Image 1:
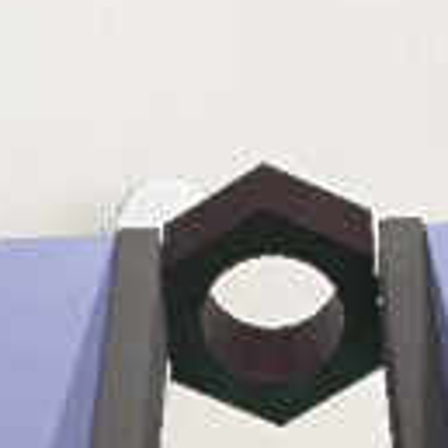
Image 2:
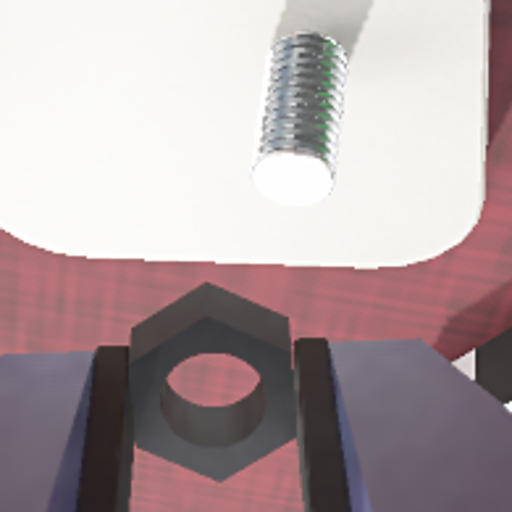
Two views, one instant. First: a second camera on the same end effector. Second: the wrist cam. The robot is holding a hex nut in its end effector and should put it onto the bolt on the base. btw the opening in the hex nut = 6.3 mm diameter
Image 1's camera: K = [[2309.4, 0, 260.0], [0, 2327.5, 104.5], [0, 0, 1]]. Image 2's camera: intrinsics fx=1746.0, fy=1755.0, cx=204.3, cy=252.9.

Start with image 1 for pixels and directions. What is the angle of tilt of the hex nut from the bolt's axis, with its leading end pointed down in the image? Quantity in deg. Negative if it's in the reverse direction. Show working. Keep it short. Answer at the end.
Leading end at (272, 267)
10 mm back along its center line: (273, 376)
If it were straight, that would be at (303, 260)
The difference has a component of 115.7 px down in the image
At about 23.76 px/mm, that's 115.7 / 23.76 = 4.9 mm
Its back end leans asin(4.9 / 10) = 29° that way, so its leading end points up in the image
Answer: -29
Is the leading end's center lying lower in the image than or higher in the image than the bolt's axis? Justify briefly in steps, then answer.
Leading end at (272, 267), bolt at (169, 227)
Gap along the axis ≈ 17.1 mm
Pushed straight on, it lands at (229, 276)
Its miss has a component of 48.8 px down in the image
Scale that way ≈ 18.69 px/mm
Offset = 48.8 / 18.69 = 2.6 mm
Answer: Lower
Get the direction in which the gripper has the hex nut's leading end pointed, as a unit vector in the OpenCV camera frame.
[0.00, -0.40, 0.92]
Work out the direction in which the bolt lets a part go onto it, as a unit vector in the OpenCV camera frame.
[-0.13, 0.10, 0.99]
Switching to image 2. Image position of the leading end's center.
(213, 361)
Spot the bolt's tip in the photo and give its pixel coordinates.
(292, 180)
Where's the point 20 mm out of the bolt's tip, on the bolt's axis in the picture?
(260, 429)
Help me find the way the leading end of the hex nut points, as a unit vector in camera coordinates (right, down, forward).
[0.00, -0.40, 0.92]
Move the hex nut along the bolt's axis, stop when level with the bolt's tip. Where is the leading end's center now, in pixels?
(245, 151)
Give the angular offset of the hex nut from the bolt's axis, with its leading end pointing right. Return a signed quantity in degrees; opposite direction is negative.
-5
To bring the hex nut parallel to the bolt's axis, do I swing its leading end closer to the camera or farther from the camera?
Closer
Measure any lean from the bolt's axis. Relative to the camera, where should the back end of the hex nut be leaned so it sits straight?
Away from the camera
